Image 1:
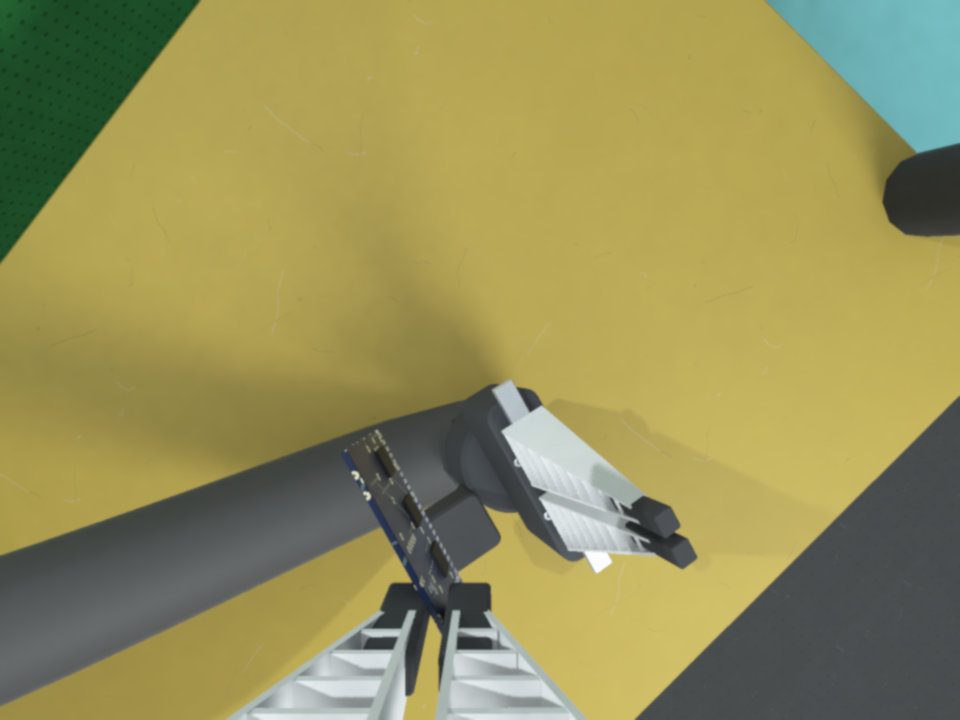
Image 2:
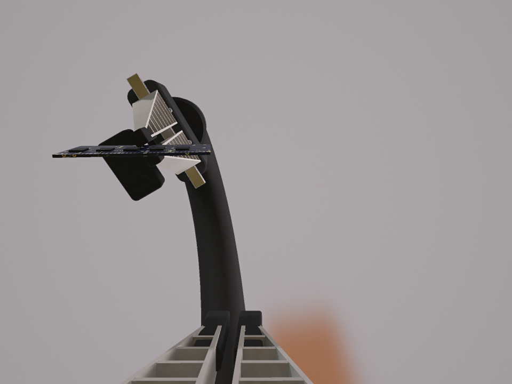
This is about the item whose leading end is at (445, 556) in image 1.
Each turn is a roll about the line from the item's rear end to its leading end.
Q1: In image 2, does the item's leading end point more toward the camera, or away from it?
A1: toward
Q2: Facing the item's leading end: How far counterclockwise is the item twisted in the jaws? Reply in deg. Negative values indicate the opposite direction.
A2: -29
